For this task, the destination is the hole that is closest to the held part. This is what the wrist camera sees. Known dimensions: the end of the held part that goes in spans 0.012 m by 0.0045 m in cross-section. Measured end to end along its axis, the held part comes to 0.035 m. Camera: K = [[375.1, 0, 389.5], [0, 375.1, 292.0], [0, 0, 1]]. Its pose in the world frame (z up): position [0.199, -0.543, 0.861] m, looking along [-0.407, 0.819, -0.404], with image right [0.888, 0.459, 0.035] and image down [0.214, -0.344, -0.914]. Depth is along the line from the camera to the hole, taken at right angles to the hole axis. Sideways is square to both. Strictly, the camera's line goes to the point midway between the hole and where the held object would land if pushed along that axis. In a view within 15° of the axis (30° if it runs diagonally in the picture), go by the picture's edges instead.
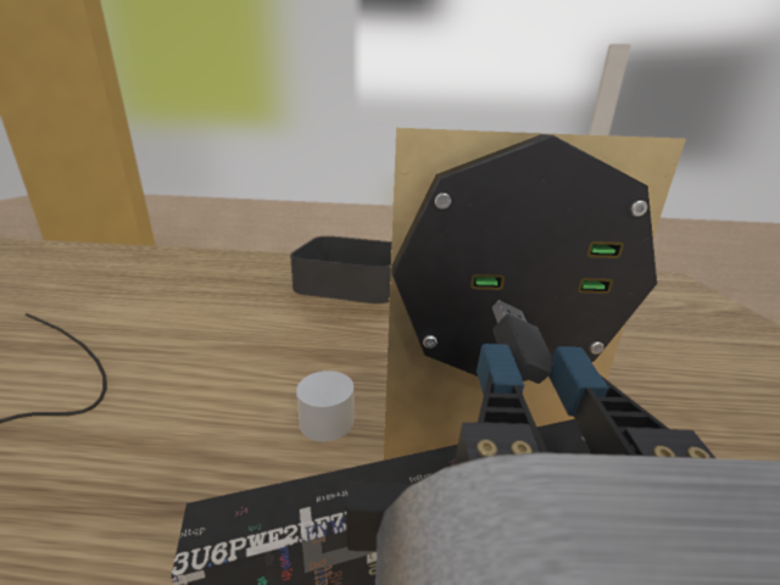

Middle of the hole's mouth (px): (487, 282)
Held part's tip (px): (506, 309)
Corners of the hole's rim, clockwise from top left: (474, 276), (502, 277), (500, 287), (473, 286)
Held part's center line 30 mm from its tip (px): (529, 362)
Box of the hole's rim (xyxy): [473, 276, 502, 287]
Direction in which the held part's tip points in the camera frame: [0.00, -0.57, 0.82]
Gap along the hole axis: 21.3 mm
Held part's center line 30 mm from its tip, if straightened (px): (531, 349)
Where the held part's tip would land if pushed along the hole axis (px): (494, 288)
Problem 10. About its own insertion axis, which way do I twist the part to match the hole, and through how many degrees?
Counterclockwise, through 26.4 degrees.
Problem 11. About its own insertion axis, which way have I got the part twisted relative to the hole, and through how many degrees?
Clockwise, through 26.4 degrees.
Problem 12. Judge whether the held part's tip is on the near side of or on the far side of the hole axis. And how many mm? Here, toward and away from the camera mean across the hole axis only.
Far side, 4.5 mm
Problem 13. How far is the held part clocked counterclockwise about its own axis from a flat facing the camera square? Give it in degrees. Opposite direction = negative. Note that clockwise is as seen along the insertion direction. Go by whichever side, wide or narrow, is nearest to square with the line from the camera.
34.7
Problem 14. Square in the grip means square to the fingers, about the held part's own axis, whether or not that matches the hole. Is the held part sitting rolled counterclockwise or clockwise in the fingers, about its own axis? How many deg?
Clockwise, 26.5°
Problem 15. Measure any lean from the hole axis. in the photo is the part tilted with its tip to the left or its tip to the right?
right
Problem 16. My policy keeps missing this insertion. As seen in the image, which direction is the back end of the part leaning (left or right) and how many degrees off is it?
Left, 5.8 degrees
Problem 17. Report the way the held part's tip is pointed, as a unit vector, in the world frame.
[-0.45, 0.87, 0.19]
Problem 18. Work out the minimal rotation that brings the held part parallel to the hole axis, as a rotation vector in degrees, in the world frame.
[-10, -5, -1]
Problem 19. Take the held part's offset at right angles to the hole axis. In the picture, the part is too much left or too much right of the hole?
Too much right
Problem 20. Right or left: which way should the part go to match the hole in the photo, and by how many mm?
Left, 1.0 mm
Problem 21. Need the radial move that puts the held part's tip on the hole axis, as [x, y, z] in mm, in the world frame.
[-3.1, -1.5, 3.1]
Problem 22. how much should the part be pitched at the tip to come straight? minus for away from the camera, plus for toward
-9.4°
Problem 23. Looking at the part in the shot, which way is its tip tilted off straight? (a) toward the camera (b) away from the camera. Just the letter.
a
